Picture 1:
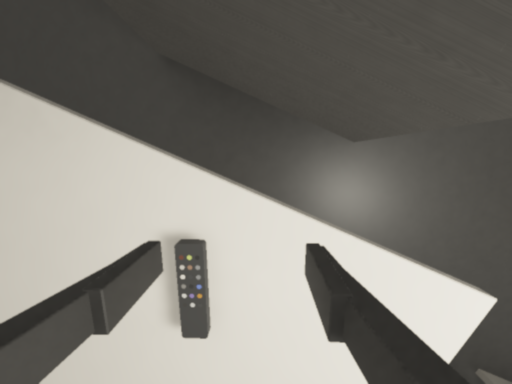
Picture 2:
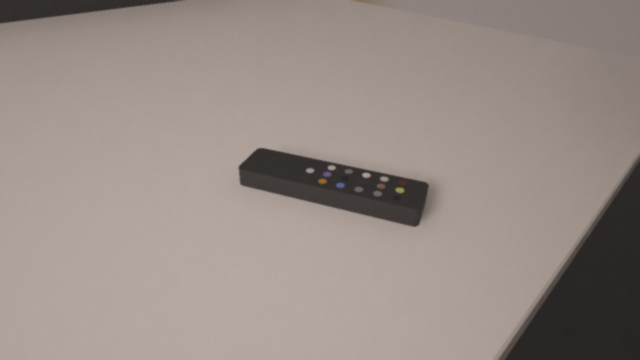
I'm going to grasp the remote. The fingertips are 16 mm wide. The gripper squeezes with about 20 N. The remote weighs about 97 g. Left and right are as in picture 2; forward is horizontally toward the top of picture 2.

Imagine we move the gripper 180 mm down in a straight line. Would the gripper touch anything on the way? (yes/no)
no
